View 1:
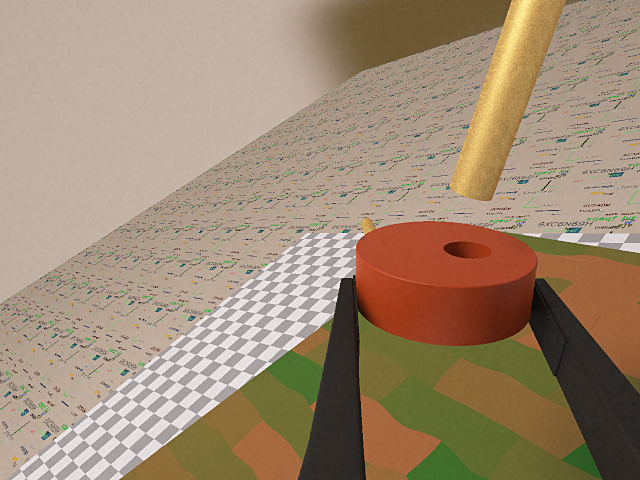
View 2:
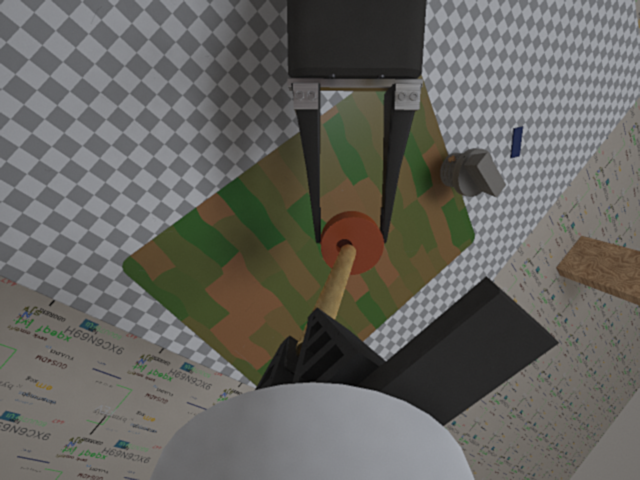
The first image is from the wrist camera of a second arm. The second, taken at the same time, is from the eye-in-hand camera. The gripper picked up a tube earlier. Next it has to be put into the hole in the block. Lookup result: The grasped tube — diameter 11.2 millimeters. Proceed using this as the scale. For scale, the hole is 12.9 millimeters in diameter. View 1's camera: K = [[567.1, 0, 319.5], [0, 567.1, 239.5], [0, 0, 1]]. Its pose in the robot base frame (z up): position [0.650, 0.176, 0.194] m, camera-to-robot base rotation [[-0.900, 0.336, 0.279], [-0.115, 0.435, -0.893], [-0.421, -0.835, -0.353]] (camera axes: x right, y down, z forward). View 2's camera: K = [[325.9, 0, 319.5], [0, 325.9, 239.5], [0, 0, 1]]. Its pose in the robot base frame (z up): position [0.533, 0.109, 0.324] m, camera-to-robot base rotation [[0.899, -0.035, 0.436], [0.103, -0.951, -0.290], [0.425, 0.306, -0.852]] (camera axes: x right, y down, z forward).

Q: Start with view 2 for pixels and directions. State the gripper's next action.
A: Tilt the tube's rear end 12° to the right and 7° away from the viewer, pivoting on its tip. Shift the tube 2 mm to the left and 3 mm away from the viewer. Then guide it straight in.
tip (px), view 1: [470, 192]
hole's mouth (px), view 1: [467, 249]
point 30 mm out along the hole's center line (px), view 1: [477, 140]
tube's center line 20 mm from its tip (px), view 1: [497, 116]
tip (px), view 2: [348, 252]
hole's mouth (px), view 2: [344, 246]
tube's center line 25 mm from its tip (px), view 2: [343, 265]
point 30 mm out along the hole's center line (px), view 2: [347, 264]
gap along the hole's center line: 17 mm
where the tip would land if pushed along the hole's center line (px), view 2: [346, 242]
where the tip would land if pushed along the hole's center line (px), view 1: [465, 254]
